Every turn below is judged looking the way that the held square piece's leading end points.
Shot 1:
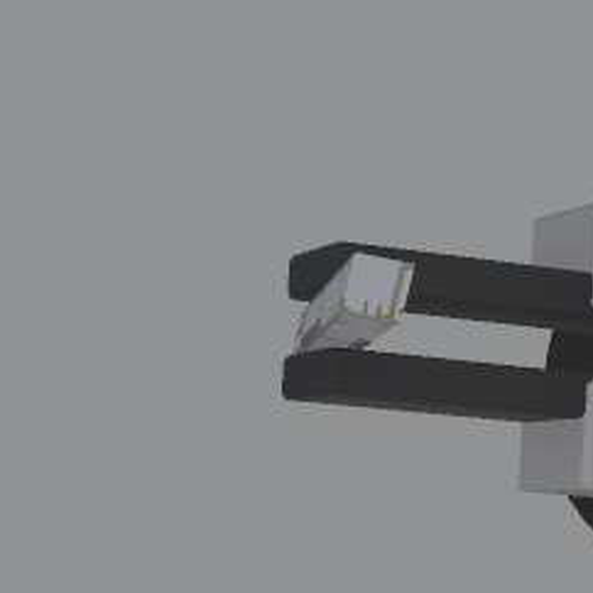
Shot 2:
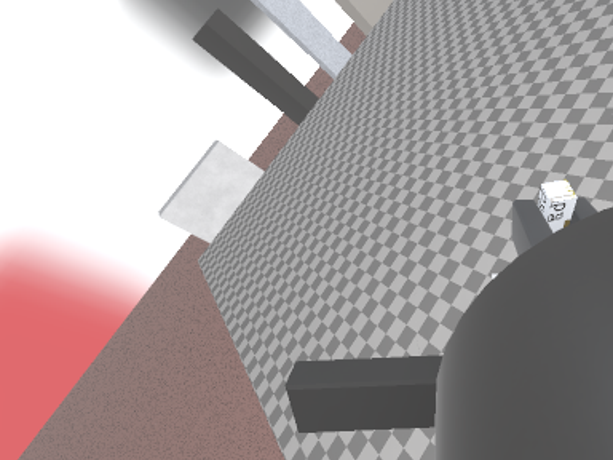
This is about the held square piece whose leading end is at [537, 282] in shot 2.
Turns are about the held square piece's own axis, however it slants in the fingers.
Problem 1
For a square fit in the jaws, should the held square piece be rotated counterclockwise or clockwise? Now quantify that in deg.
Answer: clockwise, 10 deg
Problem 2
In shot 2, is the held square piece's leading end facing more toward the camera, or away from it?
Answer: away
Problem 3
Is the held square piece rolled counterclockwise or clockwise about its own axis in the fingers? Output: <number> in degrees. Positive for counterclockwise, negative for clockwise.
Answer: +10
